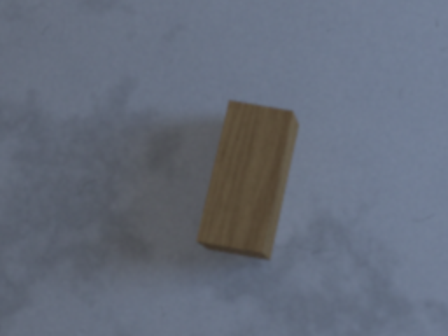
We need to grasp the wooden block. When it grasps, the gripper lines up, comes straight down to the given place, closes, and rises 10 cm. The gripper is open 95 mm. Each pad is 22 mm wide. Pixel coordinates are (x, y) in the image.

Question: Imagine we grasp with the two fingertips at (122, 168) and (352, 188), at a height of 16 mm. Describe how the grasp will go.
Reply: It's held firmly, and lifts cleanly.
